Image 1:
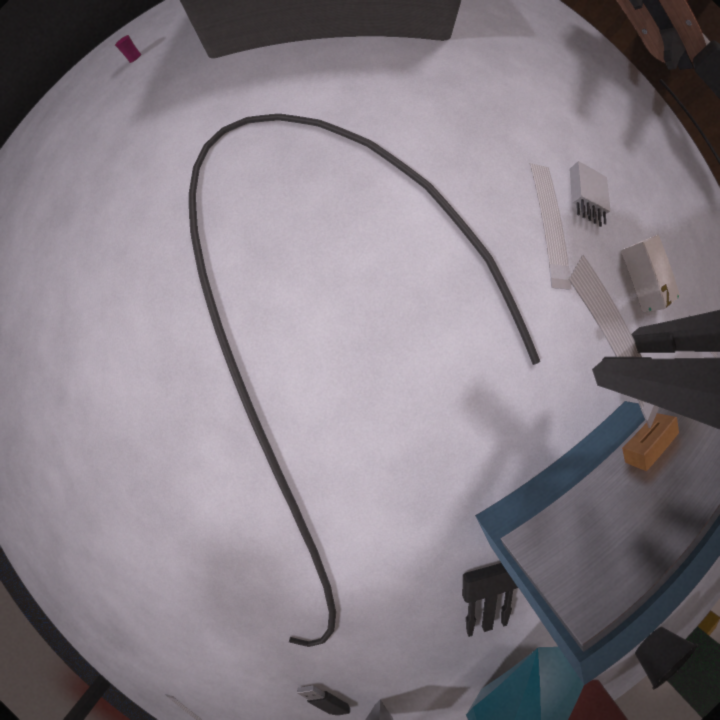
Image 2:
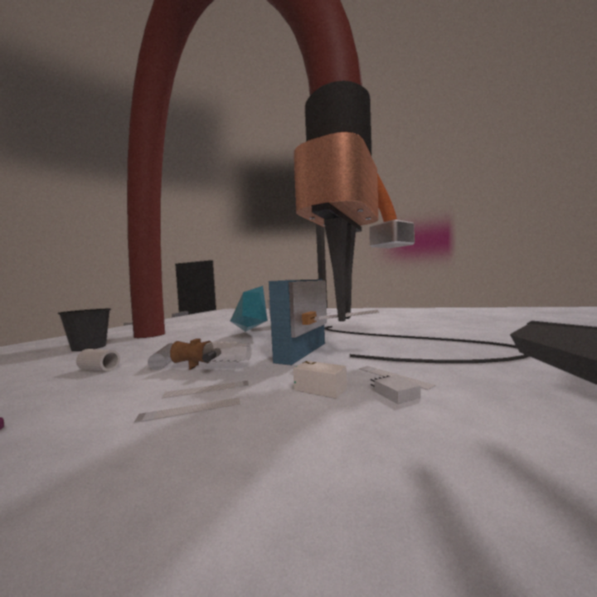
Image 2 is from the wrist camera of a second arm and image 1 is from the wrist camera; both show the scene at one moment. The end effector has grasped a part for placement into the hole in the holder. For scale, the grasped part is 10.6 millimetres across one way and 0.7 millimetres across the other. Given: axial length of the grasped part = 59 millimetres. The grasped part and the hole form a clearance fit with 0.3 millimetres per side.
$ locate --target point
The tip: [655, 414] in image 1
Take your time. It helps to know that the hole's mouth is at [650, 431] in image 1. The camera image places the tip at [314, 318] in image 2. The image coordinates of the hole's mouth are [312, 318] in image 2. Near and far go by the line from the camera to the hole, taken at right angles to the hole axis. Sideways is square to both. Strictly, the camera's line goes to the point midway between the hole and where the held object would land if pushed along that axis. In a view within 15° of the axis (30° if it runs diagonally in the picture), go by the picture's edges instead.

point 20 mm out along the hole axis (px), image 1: [638, 378]
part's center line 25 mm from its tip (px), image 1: [632, 361]
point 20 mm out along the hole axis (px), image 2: [332, 318]
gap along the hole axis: 3.9 mm
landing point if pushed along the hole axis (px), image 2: [311, 318]
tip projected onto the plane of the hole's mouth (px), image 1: [656, 424]

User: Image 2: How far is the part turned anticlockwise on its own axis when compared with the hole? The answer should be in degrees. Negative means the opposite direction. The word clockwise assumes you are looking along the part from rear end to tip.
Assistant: 9

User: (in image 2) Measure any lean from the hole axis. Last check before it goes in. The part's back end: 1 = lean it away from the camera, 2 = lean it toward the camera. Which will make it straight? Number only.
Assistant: 2

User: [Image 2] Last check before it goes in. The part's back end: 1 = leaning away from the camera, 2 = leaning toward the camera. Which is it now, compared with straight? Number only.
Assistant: 1

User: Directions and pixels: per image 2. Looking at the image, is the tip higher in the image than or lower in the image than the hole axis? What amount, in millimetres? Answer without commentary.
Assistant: lower, 0.5 mm

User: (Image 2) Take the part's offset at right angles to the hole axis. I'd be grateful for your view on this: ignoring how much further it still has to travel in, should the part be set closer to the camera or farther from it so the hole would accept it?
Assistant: farther

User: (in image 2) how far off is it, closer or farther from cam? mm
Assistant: closer, 4.1 mm

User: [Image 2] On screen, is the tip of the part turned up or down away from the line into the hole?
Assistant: down

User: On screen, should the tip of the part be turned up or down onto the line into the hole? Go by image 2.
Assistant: up

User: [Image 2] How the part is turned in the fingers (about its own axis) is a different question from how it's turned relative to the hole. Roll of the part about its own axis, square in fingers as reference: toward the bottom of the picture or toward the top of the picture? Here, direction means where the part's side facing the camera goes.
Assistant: down

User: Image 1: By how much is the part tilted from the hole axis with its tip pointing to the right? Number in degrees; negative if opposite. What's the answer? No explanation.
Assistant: 8
